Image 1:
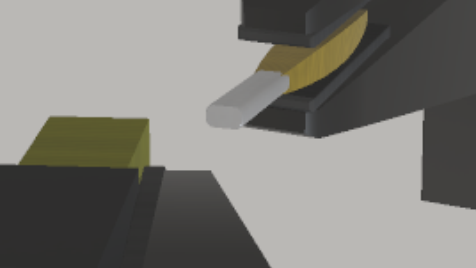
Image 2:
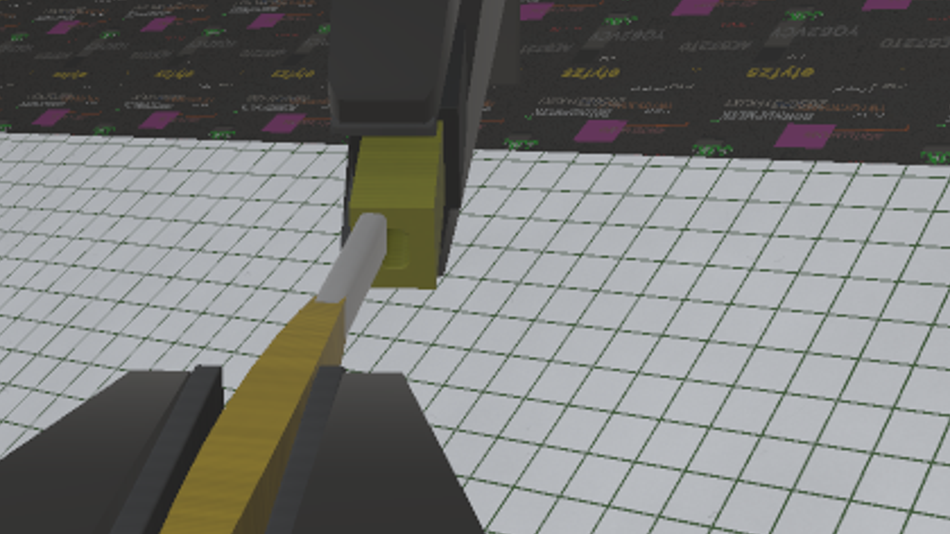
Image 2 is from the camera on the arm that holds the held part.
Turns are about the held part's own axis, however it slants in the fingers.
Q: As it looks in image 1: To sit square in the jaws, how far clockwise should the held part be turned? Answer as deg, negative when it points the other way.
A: +1
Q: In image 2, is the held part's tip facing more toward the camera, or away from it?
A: Away
